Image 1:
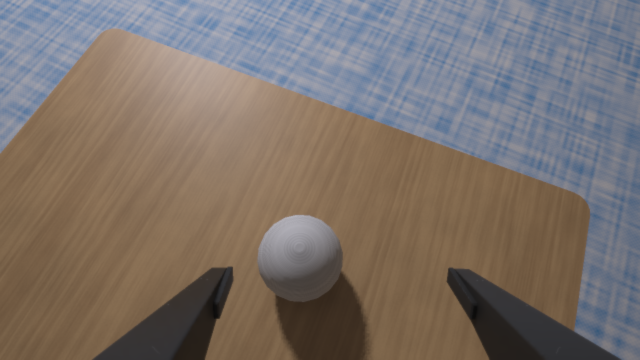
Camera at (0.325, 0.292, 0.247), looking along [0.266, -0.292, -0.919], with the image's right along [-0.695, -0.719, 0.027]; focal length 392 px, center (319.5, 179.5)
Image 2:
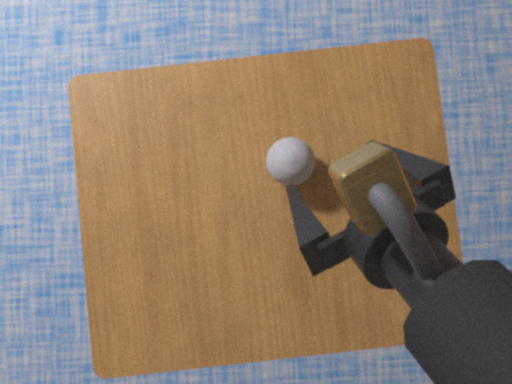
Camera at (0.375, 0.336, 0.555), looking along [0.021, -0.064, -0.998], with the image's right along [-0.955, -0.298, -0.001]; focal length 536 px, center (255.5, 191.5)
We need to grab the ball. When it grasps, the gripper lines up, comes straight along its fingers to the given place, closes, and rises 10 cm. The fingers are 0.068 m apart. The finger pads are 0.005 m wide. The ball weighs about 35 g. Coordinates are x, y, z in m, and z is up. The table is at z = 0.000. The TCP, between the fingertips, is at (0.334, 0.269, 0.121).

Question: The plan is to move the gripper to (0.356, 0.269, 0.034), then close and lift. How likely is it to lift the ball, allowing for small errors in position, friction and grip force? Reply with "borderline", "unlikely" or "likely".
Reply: borderline
